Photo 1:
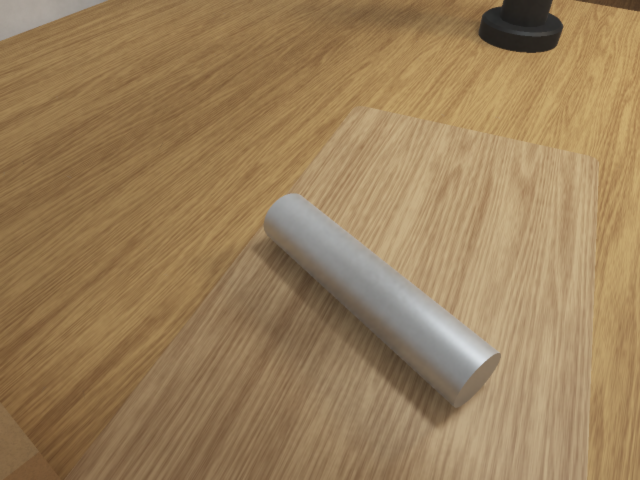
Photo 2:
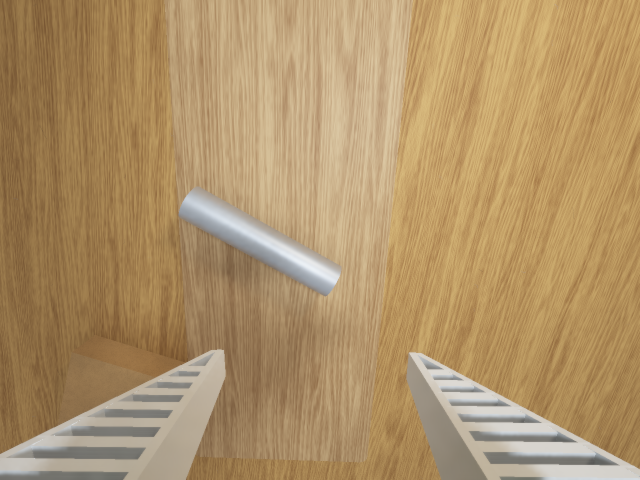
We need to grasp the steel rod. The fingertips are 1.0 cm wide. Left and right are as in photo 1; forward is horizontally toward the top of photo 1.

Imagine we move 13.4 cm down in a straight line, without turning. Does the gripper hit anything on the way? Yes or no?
No
